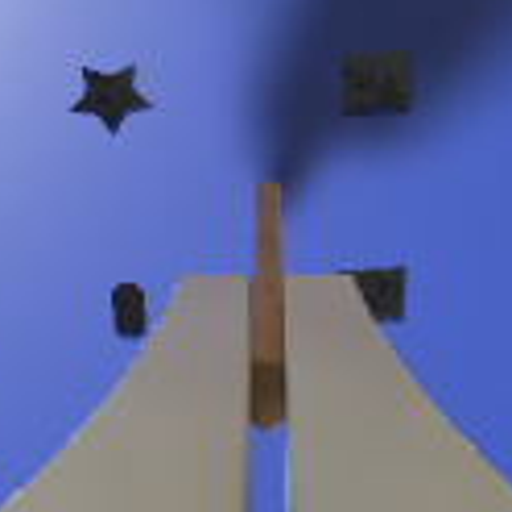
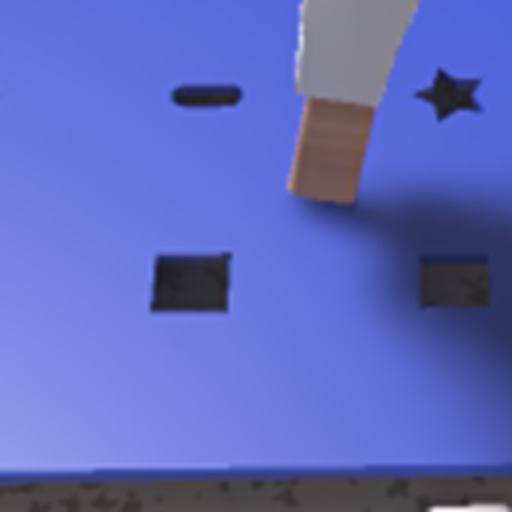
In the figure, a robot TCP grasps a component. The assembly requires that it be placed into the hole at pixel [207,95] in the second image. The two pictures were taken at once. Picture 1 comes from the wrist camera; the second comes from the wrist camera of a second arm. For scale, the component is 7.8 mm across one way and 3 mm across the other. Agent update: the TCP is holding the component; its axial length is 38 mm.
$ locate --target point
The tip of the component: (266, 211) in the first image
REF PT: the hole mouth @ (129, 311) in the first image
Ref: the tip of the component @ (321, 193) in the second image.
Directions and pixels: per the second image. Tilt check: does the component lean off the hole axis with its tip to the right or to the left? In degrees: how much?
Left, 11°
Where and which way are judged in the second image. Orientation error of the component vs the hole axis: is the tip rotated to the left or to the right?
Left
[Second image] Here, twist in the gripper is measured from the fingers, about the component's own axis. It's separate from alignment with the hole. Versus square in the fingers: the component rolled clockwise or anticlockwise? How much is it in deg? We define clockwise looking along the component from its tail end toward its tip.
0°
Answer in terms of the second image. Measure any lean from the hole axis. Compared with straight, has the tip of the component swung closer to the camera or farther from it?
closer
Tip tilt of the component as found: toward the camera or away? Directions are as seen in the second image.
As found, the tip is tilted 3° toward the camera.
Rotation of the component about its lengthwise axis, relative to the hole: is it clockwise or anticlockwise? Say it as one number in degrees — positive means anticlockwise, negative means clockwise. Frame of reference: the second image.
-2
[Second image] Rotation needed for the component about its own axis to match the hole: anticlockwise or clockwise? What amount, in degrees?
Anticlockwise, 2°
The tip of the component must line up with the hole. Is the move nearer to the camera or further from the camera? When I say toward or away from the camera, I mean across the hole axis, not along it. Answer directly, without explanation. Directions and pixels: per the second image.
Further
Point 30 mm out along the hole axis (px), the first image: (130, 499)
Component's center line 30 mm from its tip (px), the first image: (267, 348)
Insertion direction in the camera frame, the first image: [-0.12, -0.42, 0.90]
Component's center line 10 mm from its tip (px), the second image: (335, 129)
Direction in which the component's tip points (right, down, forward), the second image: [-0.22, 0.74, 0.64]
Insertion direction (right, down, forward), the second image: [-0.04, 0.70, 0.72]
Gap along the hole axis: 1 mm
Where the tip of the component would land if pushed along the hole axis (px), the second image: (322, 198)
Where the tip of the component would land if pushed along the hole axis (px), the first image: (266, 206)
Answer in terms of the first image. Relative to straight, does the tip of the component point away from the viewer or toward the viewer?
away
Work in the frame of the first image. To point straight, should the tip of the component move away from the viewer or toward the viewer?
toward
